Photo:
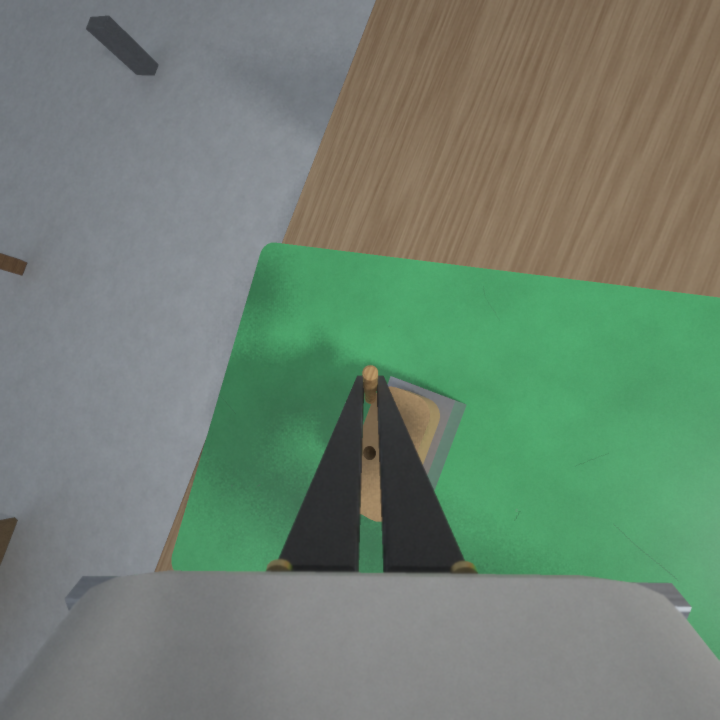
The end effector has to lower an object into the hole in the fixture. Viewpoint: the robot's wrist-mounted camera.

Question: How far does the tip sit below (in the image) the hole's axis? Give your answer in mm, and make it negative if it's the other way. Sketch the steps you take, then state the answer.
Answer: Tip at (370, 398), hole at (369, 453)
Gap along the axis ≈ 2.1 mm
Pushed straight in, it lands at (371, 398)
Its miss has a component of 54.4 px up in the image
Scale that way ≈ 1.79 px/mm
Offset = 54.4 / 1.79 = 30.4 mm
Answer: -30.4
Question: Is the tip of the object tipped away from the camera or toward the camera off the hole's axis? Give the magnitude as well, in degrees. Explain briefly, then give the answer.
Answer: Tip at (370, 398)
50 mm back along its center line: (370, 378)
If it were straight, that would be at (330, 391)
The difference has a component of 37.0 px toward the camera
At about 2.06 px/mm, that's 37.0 / 2.06 = 18.0 mm
Its rear end leans asin(18.0 / 50) = 21° that way, so its tip points away from the camera
Answer: 21° away
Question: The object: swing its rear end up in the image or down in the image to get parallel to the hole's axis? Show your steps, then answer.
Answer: Tip at (370, 398)
50 mm back along its center line: (370, 378)
If it were straight, that would be at (330, 391)
The difference has a component of 11.6 px up in the image
At about 2.24 px/mm, that's 11.6 / 2.24 = 5.2 mm
Its rear end leans asin(5.2 / 50) = 6° that way, so its tip points down in the image
Answer: down
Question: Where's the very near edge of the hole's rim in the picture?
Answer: (376, 453)
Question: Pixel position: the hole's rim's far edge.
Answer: (363, 452)
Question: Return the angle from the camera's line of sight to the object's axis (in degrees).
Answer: 10
